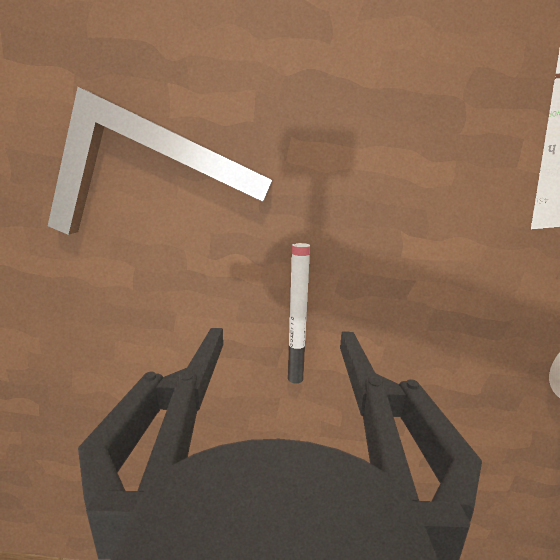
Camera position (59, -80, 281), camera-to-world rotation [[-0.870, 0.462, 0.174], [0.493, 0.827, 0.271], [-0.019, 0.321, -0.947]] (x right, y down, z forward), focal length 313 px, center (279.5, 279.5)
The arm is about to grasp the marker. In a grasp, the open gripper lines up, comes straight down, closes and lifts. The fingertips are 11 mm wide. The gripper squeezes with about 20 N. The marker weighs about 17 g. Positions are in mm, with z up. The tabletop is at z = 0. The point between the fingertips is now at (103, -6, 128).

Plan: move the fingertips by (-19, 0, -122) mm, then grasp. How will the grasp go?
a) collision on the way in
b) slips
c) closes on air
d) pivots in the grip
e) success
e

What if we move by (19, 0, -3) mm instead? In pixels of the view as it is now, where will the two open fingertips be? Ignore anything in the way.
(196, 348) and (309, 352)

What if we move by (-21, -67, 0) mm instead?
(185, 211) and (319, 214)

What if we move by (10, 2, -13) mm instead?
(215, 336) and (323, 339)

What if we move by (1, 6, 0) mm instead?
(226, 346) and (343, 349)
